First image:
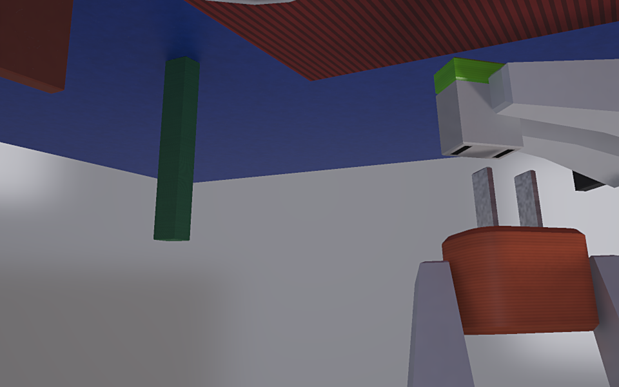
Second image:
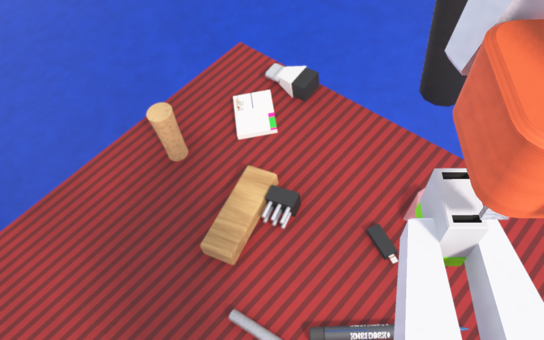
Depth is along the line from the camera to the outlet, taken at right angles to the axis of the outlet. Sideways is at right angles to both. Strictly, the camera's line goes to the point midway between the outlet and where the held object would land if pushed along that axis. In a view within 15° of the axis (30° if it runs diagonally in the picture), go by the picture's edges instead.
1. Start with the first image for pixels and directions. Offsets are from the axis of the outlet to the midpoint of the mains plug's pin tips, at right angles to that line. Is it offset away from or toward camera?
Toward
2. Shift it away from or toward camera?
Away
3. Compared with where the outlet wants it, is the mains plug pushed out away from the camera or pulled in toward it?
Pulled in
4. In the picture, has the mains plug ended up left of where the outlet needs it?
No
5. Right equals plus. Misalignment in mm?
4.4 mm
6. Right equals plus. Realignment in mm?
-4.4 mm
